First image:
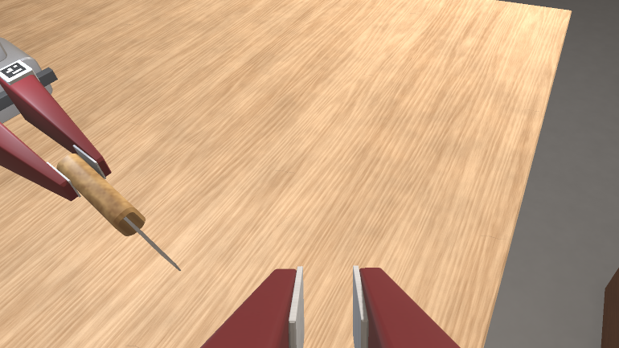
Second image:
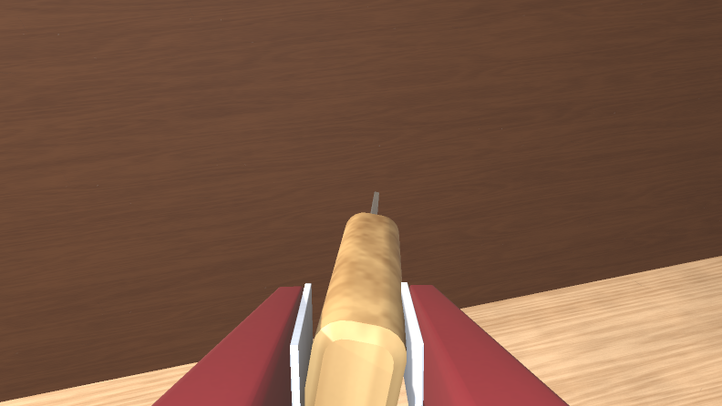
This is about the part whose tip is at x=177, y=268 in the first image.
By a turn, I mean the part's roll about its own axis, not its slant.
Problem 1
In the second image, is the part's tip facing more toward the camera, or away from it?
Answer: Away

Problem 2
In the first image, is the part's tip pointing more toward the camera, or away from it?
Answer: Toward

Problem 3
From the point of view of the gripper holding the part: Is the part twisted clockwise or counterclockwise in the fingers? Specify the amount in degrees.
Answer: Clockwise, 10 degrees
